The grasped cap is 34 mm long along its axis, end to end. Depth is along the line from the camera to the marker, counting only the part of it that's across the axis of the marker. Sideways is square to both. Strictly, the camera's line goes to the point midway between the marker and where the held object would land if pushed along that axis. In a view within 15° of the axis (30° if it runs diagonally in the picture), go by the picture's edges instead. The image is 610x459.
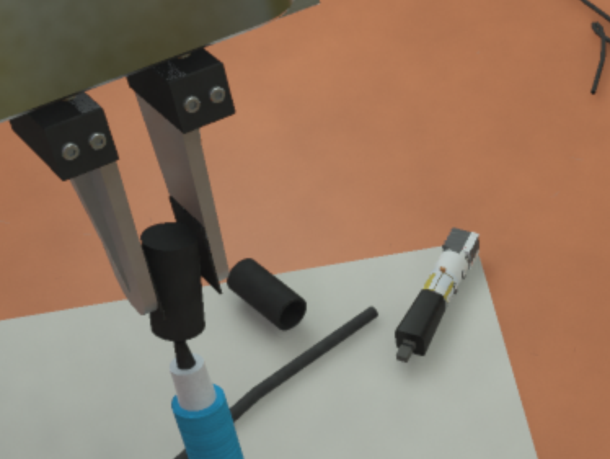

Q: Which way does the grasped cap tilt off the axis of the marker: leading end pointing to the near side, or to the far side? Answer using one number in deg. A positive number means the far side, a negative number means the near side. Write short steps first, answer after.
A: If it were straight, the grasped cap would be seen about 54° from end-on
It's seen about 56° from end-on
Its back end leans 56 - 54 = 2° to the far side, so its leading end points to the near side
Answer: -2

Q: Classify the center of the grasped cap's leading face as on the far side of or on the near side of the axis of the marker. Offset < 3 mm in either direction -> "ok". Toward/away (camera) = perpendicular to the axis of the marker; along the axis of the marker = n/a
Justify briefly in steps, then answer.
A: Leading end at (178, 327), marker at (178, 340)
Gap along the axis ≈ 4.2 mm
Pushed straight on, it lands at (181, 337)
Its miss has a component of 2.3 px to the far side
Scale that way ≈ 1.84 px/mm
Offset = 2.3 / 1.84 = 1.2 mm
Answer: ok

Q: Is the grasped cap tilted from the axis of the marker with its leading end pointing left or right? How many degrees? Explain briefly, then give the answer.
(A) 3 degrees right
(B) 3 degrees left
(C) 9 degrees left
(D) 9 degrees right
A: Leading end at (178, 327)
30 mm back along its center line: (170, 247)
If it were straight, that would be at (154, 251)
The difference has a component of 16.4 px right
At about 3.32 px/mm, that's 16.4 / 3.32 = 4.9 mm
Its back end leans asin(4.9 / 30) = 9° that way, so its leading end points left
Answer: C

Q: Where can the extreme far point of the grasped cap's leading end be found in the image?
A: (173, 312)

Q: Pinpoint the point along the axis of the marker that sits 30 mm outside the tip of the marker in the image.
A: (155, 265)

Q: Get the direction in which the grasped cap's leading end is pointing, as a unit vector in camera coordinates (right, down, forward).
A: [-0.11, 0.78, 0.62]

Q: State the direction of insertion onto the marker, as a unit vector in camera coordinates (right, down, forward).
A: [0.03, 0.72, 0.69]
